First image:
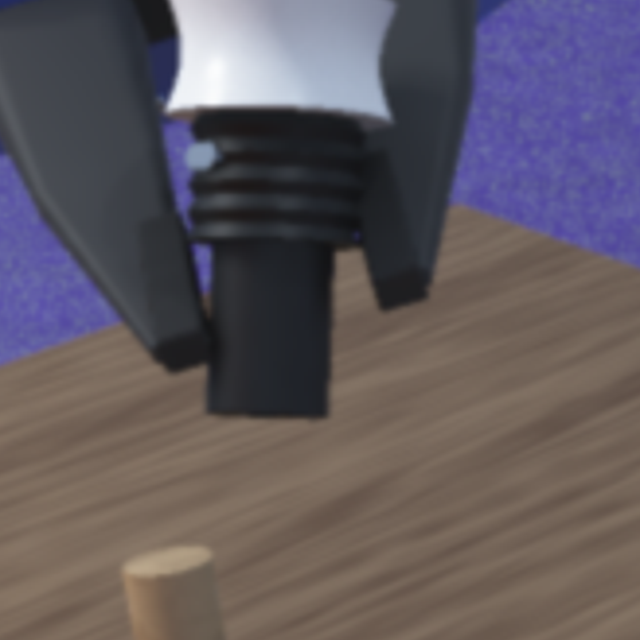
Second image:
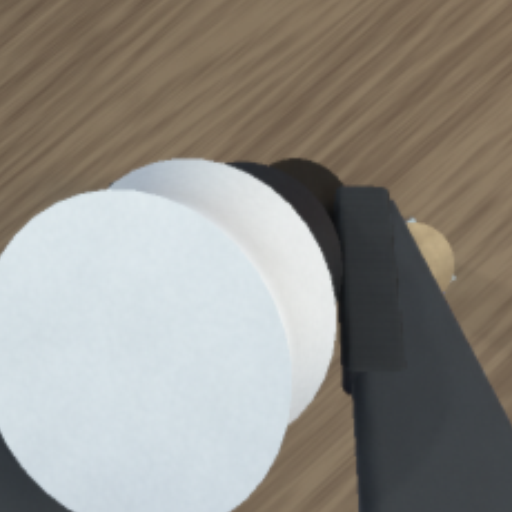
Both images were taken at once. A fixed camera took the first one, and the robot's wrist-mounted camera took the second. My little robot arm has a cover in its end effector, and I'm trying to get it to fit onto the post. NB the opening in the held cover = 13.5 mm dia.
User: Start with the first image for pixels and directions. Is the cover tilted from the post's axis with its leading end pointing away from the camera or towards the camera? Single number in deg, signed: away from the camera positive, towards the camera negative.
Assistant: -16.0
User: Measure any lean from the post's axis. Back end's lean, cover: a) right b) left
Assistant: a
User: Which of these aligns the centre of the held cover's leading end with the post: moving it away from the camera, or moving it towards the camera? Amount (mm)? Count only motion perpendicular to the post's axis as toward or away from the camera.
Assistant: Away, 7.5 mm
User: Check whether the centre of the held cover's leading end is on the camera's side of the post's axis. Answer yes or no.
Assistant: Yes
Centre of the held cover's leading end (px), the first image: (267, 417)
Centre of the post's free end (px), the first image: (167, 560)
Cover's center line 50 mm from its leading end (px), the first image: (280, 68)
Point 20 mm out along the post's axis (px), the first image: (145, 430)
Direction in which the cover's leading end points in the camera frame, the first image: [-0.04, 1.00, 0.00]
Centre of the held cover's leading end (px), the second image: (298, 215)
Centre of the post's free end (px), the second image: (414, 262)
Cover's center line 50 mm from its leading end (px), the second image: (167, 326)
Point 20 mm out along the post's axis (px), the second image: (417, 260)
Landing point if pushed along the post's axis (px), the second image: (310, 222)
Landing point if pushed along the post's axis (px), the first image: (288, 556)
